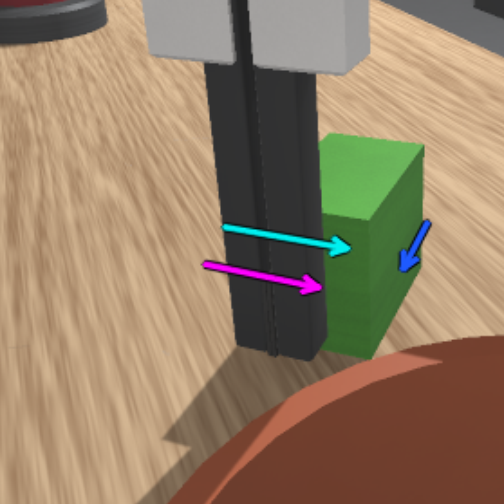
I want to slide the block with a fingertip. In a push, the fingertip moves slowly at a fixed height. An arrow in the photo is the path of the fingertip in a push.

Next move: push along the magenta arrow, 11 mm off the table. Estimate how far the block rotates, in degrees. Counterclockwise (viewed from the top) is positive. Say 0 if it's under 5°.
27
